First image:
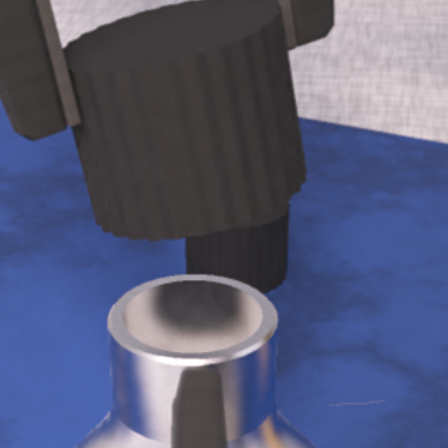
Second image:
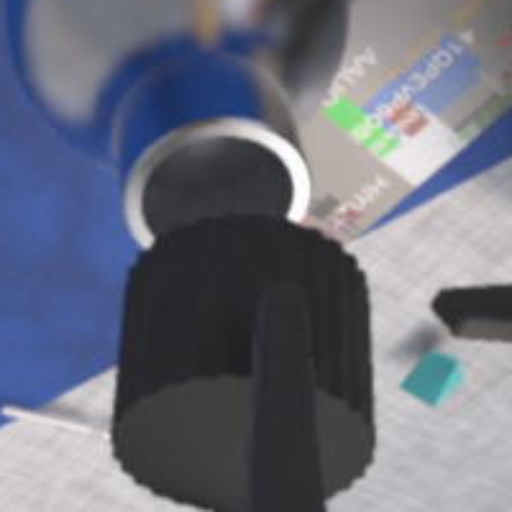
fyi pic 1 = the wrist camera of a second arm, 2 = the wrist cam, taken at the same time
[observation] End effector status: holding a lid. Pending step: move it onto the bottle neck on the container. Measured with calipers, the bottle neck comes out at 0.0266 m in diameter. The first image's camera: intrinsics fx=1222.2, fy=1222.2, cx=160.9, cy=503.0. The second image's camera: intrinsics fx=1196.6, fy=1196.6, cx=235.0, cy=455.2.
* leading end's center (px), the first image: (199, 193)
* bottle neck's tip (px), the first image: (192, 315)
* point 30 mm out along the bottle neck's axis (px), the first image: (190, 129)
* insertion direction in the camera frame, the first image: [0.02, 0.77, 0.64]
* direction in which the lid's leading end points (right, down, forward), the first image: [0.21, 0.80, 0.55]
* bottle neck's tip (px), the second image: (218, 200)
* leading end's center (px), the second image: (246, 297)
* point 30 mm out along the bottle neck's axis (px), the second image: (253, 358)
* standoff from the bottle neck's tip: 20.3 mm
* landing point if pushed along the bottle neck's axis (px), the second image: (223, 194)
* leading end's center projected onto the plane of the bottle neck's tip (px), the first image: (200, 315)
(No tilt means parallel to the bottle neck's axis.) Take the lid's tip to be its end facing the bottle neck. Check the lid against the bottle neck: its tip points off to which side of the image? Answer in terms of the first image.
Right
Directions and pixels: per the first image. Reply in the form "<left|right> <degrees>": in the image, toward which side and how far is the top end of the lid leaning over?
left 11
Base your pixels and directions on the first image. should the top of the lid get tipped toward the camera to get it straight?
yes
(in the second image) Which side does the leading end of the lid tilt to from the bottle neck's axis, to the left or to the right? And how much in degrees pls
11 deg right
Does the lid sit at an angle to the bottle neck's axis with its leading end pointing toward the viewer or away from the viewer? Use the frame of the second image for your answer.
toward
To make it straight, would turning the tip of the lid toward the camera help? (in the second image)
No
